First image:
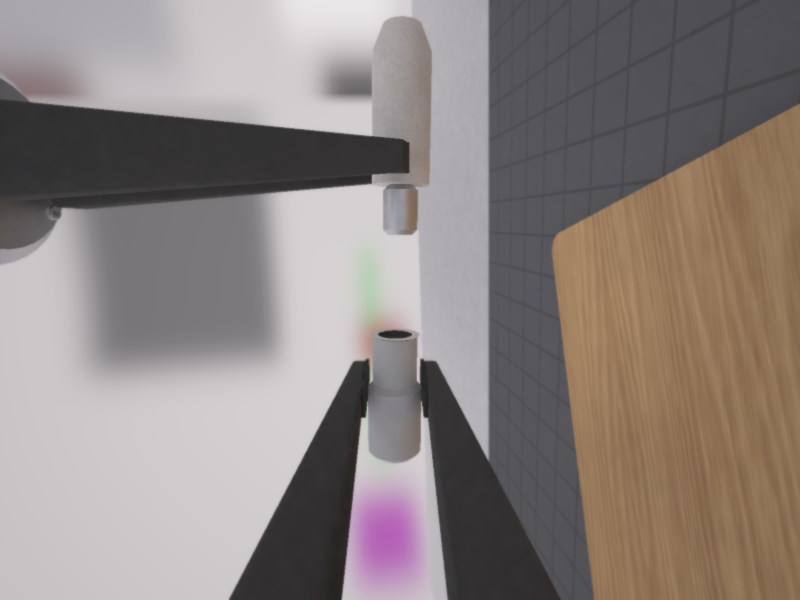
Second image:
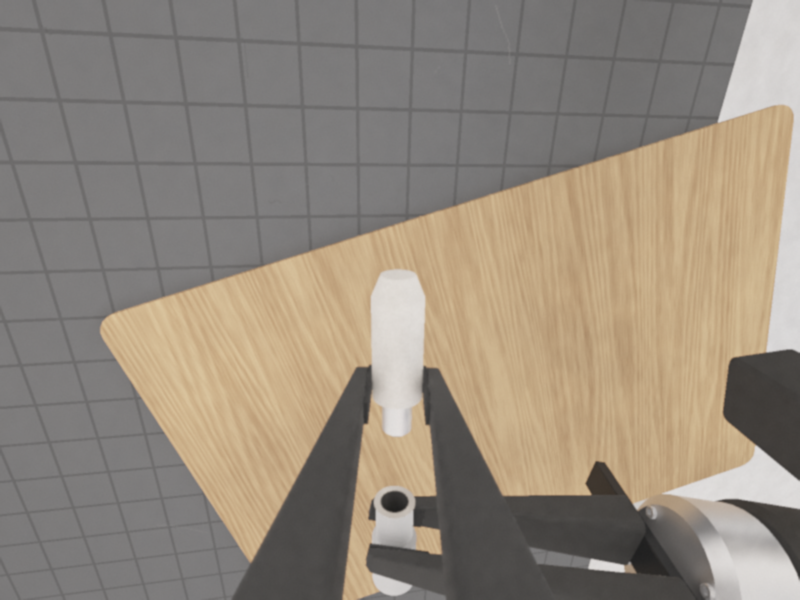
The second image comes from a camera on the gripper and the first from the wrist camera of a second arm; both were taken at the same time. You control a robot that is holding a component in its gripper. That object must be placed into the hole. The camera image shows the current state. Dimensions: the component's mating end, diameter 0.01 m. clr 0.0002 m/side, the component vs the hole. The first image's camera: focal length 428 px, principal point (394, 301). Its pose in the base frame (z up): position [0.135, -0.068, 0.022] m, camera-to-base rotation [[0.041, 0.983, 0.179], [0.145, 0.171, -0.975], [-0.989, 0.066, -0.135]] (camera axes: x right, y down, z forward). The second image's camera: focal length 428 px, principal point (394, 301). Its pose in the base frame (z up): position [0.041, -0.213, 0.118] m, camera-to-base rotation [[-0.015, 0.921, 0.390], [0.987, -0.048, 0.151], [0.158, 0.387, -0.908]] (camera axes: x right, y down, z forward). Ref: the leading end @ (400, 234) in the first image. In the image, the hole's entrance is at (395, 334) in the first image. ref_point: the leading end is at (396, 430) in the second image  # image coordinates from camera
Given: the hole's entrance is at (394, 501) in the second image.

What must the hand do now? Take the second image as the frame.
Shift the component 0.5 mm left and 1.4 mm toward the camera. Then guide it straight in.
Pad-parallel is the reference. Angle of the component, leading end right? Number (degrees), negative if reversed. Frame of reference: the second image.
0
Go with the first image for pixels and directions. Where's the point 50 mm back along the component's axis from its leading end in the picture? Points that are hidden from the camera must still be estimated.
(402, 47)
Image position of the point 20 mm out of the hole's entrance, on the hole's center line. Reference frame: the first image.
(395, 268)
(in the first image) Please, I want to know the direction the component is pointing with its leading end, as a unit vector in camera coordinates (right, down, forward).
[-0.01, 0.99, 0.17]
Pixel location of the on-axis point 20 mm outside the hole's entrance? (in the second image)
(395, 456)
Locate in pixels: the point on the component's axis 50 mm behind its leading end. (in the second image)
(398, 291)
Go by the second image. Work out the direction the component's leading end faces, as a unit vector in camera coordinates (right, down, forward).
[-0.01, 0.94, 0.34]
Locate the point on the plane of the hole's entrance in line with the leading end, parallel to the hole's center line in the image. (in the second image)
(396, 498)
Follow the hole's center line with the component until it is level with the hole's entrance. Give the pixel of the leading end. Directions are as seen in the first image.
(399, 334)
